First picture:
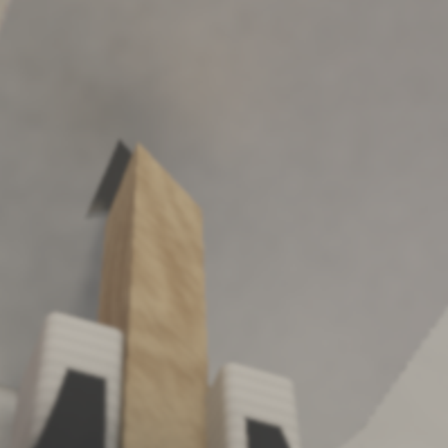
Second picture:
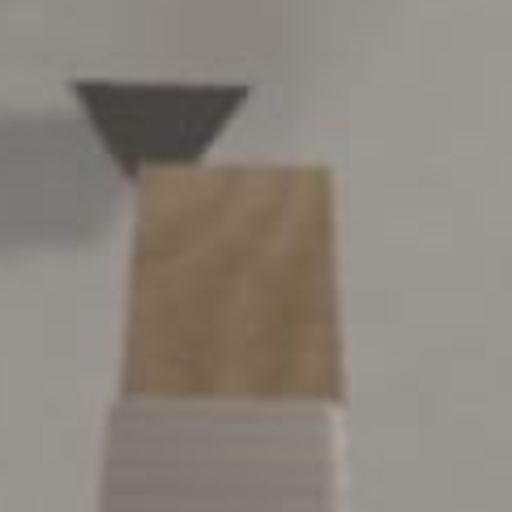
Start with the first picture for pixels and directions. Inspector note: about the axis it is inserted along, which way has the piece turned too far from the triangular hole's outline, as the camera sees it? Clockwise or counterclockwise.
counterclockwise
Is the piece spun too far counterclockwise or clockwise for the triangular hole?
Counterclockwise
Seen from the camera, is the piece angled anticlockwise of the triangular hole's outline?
Yes
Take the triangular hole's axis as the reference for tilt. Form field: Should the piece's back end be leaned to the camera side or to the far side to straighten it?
The back end should be leaned 2° to the camera side.
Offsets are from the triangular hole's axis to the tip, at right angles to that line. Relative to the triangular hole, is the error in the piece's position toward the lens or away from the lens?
Toward the lens
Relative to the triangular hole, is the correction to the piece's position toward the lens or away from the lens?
Away from the lens
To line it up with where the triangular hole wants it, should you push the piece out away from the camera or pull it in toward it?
Push out
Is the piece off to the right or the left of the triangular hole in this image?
The right
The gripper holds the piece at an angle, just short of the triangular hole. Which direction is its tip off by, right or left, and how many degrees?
Right, 3 degrees
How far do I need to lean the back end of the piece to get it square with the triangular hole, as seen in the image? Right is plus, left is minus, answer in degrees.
3°
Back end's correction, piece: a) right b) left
a
